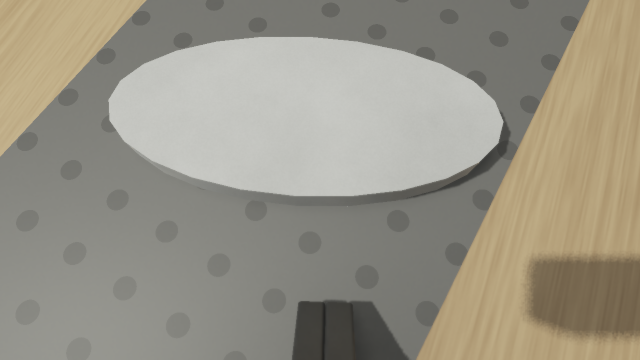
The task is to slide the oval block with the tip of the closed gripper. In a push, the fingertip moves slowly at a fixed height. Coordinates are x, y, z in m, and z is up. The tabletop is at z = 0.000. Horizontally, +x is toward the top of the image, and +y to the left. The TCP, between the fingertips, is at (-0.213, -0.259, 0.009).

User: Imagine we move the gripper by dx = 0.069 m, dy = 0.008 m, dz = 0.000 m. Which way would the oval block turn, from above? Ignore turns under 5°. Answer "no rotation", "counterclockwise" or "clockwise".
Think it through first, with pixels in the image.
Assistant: The push goes from (325, 316) to (306, 147).
In the image, it goes mostly up.
The center of mass is at (303, 118).
The push's line passes through the center of mass.
Pushing up, through the center of mass, slides it with almost no turn.
Answer: no rotation

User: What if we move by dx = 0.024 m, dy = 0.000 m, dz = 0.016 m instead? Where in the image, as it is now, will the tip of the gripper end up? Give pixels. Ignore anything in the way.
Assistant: (324, 245)
